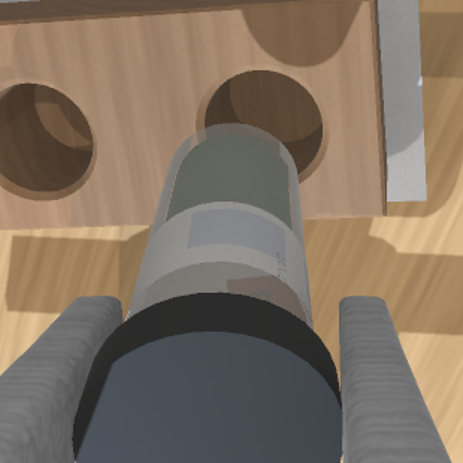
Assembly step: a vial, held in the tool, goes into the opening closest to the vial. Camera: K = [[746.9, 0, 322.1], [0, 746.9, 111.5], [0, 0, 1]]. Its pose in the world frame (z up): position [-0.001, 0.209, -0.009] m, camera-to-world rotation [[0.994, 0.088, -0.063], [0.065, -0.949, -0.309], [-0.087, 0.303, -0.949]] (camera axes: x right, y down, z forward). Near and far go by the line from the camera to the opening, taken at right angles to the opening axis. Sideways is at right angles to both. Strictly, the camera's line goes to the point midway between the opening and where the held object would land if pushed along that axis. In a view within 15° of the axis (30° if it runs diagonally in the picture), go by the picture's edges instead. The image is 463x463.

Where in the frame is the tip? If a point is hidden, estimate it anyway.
(233, 180)
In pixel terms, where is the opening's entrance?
(262, 130)
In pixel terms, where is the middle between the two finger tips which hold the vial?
(230, 312)
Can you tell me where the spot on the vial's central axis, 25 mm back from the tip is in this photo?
(226, 260)
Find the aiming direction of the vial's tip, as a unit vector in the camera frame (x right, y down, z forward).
[-0.07, -0.36, 0.93]
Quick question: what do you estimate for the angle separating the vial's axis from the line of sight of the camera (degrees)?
26.5
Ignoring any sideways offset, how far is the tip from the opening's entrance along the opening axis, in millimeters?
20.1 mm
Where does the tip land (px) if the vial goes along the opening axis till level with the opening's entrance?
(253, 141)
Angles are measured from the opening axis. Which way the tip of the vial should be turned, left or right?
It should be turned to the right.
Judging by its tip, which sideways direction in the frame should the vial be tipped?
Right
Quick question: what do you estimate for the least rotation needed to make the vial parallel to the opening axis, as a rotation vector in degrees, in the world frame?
[-3, -9, 0]
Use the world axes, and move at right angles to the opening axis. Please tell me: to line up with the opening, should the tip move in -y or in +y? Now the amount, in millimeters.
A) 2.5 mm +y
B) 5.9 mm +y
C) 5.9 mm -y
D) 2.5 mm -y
A
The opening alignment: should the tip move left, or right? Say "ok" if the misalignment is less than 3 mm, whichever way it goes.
ok
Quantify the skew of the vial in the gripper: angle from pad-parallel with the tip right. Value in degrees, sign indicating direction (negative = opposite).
-4.2
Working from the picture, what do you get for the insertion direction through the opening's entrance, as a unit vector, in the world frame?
[0.00, 0.00, -1.00]
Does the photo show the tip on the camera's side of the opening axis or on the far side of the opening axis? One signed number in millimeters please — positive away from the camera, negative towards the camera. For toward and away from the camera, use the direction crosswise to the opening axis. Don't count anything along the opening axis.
+2.9
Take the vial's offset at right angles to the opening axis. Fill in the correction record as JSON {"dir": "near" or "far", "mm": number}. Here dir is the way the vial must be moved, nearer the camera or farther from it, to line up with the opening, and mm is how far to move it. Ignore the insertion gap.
{"dir": "near", "mm": 2.9}
